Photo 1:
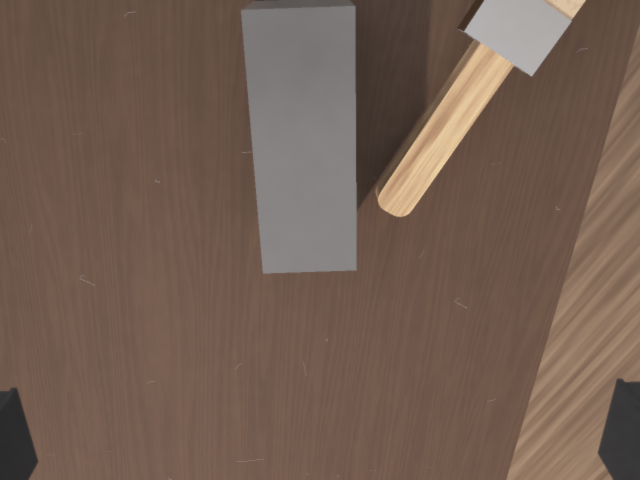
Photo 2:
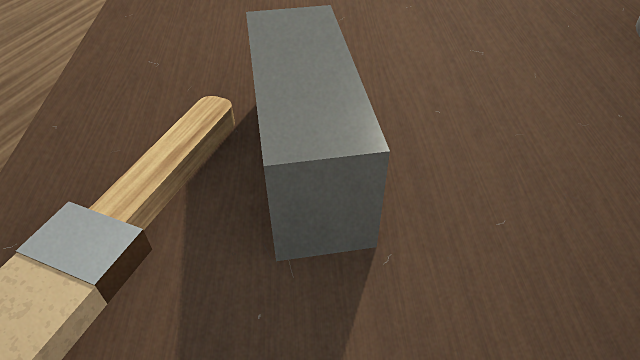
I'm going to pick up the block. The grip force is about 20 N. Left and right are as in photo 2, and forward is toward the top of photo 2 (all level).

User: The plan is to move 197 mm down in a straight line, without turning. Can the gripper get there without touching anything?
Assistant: No.
